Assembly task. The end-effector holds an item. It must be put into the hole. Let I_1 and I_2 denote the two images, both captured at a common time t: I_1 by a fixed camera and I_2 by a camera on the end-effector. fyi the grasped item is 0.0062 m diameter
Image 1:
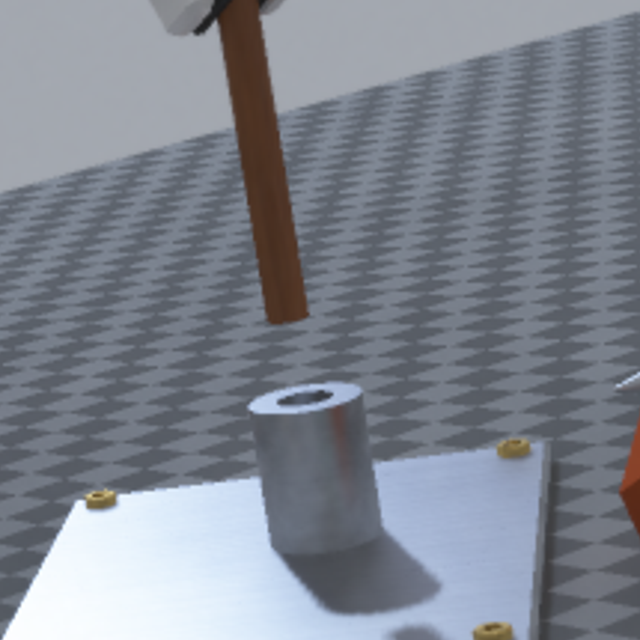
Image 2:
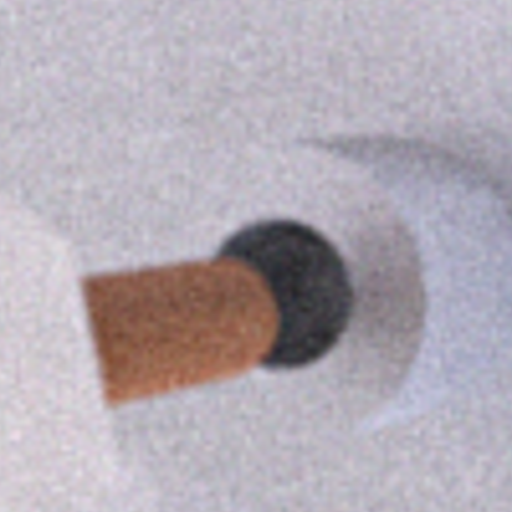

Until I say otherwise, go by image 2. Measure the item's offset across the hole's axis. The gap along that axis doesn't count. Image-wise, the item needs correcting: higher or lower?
Higher
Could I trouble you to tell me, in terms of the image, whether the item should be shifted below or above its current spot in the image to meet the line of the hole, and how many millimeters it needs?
Above, 0.7 mm
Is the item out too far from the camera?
No
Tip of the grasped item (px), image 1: (288, 318)
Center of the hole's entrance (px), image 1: (305, 398)
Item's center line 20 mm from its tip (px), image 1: (266, 184)
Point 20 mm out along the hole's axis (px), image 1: (283, 265)
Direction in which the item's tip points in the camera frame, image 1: [0.17, 0.97, 0.16]
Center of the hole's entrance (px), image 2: (278, 293)
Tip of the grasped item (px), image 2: (219, 318)
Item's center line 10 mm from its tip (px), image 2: (152, 330)
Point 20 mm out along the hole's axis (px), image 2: (151, 317)
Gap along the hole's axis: 12.0 mm
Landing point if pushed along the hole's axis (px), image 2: (291, 304)
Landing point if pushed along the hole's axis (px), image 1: (300, 398)
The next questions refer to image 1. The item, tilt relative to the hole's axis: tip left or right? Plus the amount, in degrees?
0°
